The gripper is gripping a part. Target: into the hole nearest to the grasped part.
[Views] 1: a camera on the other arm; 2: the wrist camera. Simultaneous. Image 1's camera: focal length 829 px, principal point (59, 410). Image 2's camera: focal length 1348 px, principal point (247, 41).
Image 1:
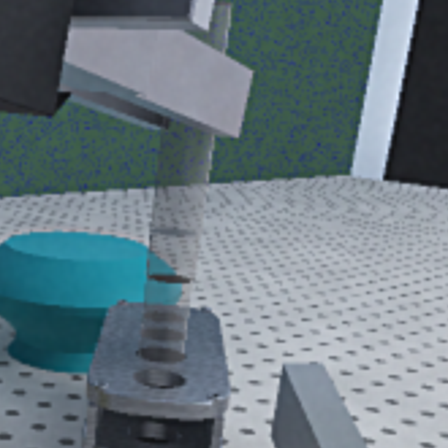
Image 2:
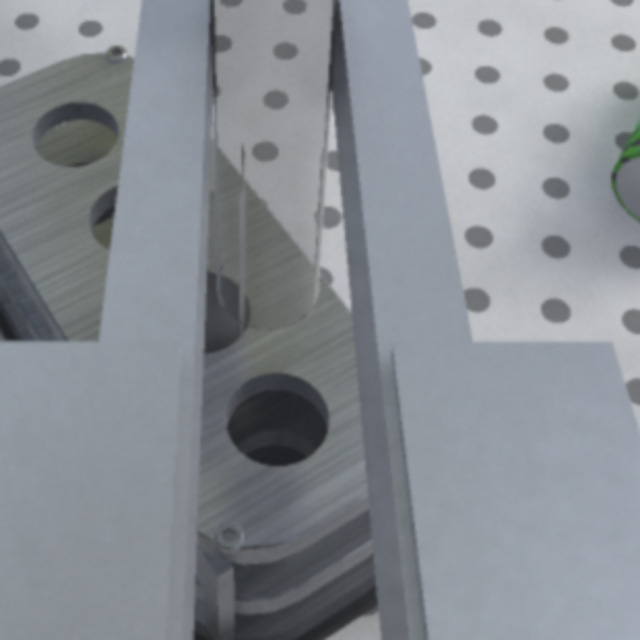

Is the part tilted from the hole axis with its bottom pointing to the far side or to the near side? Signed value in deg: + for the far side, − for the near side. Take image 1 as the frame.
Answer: -0.9
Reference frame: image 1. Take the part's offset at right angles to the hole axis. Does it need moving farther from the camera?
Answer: No.
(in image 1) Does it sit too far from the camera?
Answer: Yes.
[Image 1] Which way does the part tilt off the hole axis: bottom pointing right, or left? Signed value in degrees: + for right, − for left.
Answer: -0.8
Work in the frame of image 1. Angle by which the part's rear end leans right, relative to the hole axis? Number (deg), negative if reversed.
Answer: 0.8
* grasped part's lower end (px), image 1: (170, 278)
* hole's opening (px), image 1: (159, 378)
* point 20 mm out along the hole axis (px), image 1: (165, 319)
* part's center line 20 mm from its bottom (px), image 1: (178, 213)
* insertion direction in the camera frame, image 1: [-0.05, 0.92, 0.38]
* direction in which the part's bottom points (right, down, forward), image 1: [-0.07, 0.93, 0.37]
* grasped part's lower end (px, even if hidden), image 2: (267, 290)
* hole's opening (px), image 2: (277, 418)
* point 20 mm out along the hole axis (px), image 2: (279, 352)
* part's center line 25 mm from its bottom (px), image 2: (270, 183)
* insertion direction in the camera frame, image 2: [0.00, 0.71, 0.70]
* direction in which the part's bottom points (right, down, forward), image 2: [0.00, 0.72, 0.69]
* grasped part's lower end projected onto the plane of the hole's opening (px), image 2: (265, 401)
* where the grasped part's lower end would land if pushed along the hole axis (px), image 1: (159, 374)
